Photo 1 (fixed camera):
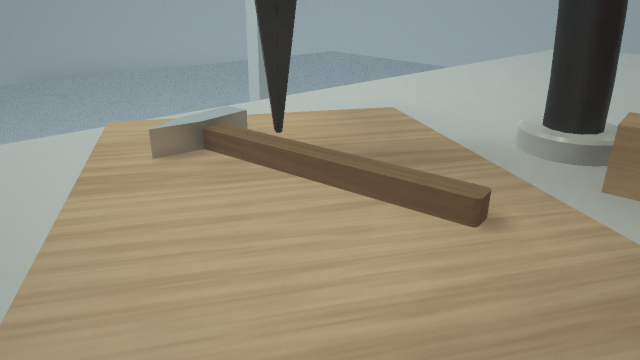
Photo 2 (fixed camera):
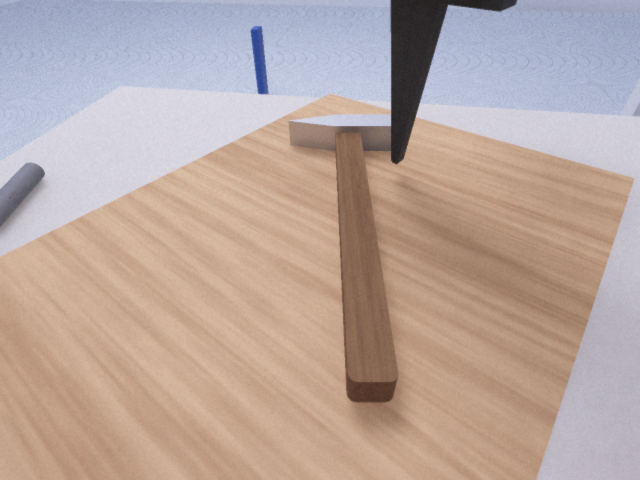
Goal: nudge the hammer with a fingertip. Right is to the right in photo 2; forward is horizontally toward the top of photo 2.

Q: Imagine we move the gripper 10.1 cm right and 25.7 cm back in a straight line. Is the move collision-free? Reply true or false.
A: false
